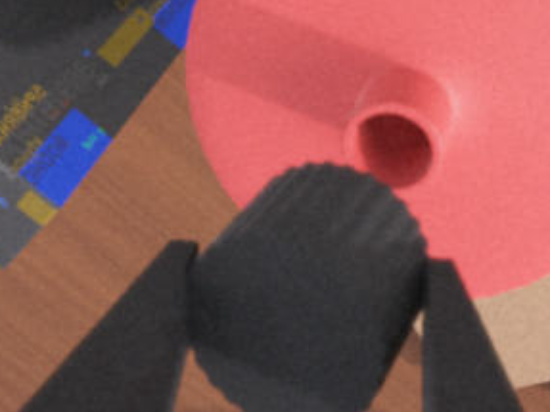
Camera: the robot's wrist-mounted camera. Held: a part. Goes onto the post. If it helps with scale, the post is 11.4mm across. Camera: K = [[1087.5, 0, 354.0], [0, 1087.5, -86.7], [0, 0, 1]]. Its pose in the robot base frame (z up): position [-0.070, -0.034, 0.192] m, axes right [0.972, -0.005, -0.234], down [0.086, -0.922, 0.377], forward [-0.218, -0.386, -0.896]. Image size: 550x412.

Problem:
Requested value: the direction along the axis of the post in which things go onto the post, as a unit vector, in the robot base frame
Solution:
[-0.04, -0.12, -0.99]
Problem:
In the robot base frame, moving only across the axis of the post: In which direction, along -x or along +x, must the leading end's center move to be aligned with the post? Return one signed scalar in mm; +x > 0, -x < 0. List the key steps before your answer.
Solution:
Move right ≈ 1.6 mm, along [0.96, -0.28, 0.00]
Move farther from the camera ≈ -2.5 mm, along [-0.28, -0.95, 0.13]
x: 1.6 × 0.96 + -2.5 × -0.28 = 2.2 mm
=> 2.2
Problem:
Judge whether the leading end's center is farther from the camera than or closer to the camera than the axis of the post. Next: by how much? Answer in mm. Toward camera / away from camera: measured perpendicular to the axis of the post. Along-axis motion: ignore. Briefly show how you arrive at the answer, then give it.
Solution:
Leading end at x=338, y=251, post at x=391, y=151
Gap along the axis ≈ 17.2 mm
Pushed straight on, it lands at x=371, y=164
Its miss has a component of 19.9 px farther from the camera
Scale that way ≈ 8.03 px/mm
Offset = 19.9 / 8.03 = 2.5 mm
=> 2.5 mm farther
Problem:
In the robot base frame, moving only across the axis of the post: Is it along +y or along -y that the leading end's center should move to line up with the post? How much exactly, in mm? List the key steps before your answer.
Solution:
Move right ≈ 1.6 mm, along [0.96, -0.28, 0.00]
Move farther from the camera ≈ -2.5 mm, along [-0.28, -0.95, 0.13]
y: 1.6 × -0.28 + -2.5 × -0.95 = 1.9 mm
=> 1.9 mm +y
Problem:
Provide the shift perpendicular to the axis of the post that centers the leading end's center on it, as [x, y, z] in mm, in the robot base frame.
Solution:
[2.2, 1.9, -0.3]
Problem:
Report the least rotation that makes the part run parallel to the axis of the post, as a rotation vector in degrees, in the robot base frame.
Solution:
[1, 9, -1]
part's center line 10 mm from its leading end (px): x=296, y=310
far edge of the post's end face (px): x=375, y=194
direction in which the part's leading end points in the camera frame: [0.35, -0.24, 0.91]
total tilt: 9°
